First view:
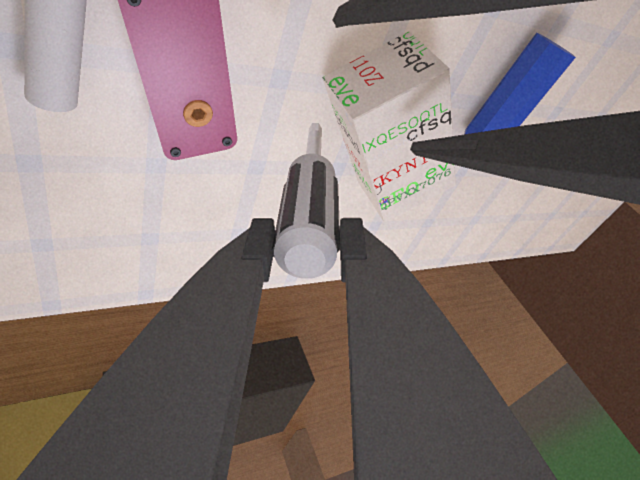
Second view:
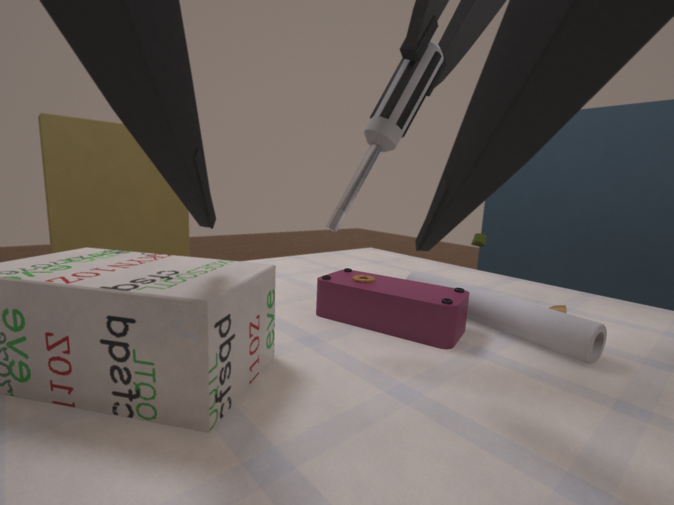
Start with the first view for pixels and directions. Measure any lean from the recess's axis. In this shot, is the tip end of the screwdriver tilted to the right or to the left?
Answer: It's tilted to the right.

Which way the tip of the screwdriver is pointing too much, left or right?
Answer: It points too much to the right.

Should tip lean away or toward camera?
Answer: toward

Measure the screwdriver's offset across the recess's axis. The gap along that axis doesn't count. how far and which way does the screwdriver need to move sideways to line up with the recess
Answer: 44.0 mm left
